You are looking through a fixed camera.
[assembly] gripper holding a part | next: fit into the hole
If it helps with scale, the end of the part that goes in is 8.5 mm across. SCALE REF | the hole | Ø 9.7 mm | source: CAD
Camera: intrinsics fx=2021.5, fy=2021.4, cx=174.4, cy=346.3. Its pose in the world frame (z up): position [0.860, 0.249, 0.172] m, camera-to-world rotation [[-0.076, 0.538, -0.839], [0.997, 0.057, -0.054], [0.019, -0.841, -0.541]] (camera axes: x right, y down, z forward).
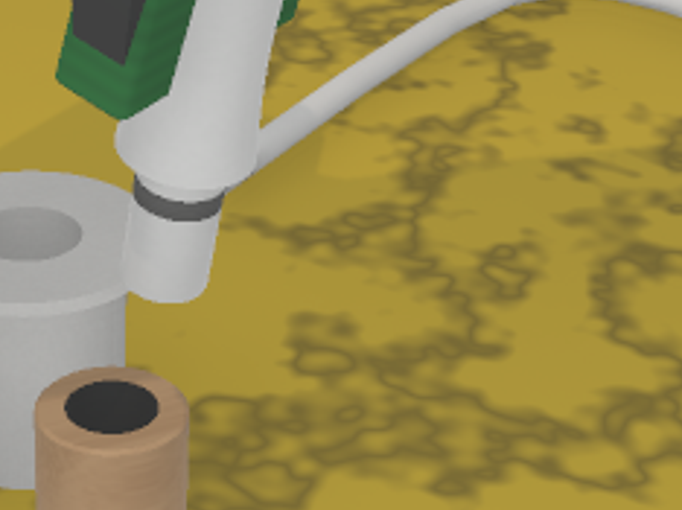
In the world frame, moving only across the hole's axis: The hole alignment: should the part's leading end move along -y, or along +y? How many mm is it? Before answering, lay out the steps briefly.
Move right ≈ -5.0 mm, along [-0.09, 1.00, 0.00]
Move farther from the camera ≈ 2.9 mm, along [-1.00, -0.09, 0.00]
y: -5.0 × 1.0 + 2.9 × -0.09 = -5.3 mm
Final answer: -y, 5.3 mm
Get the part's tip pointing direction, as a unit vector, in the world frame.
[-0.08, -0.13, -0.99]
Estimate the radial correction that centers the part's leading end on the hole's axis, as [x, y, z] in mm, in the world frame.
[-2.5, -5.2, 0.0]
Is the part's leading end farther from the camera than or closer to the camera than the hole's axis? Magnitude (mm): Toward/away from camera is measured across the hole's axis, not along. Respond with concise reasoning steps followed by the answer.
Tip at (163, 278), hole at (111, 406)
Gap along the axis ≈ 17.1 mm
Pushed straight in, it lands at (160, 423)
Its miss has a component of 16.3 px closer to the camera
Scale that way ≈ 5.62 px/mm
Offset = 16.3 / 5.62 = 2.9 mm
Final answer: Closer, 2.9 mm
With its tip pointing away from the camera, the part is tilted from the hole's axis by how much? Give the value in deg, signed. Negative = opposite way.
+5
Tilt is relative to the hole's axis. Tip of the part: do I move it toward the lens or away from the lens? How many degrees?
Toward the lens, 5°
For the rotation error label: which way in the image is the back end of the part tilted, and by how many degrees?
Right, 7°
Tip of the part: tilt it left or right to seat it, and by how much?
Right by 7°
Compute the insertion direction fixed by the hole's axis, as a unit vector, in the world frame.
[0.00, 0.00, -1.00]
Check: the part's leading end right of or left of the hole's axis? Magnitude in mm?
Right, 5.0 mm
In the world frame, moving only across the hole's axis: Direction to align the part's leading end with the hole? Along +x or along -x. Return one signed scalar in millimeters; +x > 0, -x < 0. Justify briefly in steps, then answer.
Move right ≈ -5.0 mm, along [-0.09, 1.00, 0.00]
Move farther from the camera ≈ 2.9 mm, along [-1.00, -0.09, 0.00]
x: -5.0 × -0.09 + 2.9 × -1.0 = -2.4 mm
Final answer: -2.4
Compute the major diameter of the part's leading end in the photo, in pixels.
83 px
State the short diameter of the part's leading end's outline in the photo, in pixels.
49 px
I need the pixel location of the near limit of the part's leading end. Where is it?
(163, 303)
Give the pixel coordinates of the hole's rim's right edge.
(159, 407)
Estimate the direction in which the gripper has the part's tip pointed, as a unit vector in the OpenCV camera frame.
[-0.14, 0.78, 0.61]
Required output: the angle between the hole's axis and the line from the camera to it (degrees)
56 degrees
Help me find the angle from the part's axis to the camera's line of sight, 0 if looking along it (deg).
54 degrees
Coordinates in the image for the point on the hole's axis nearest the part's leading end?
(112, 262)
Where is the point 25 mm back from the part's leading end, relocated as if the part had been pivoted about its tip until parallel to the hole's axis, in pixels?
(167, 38)
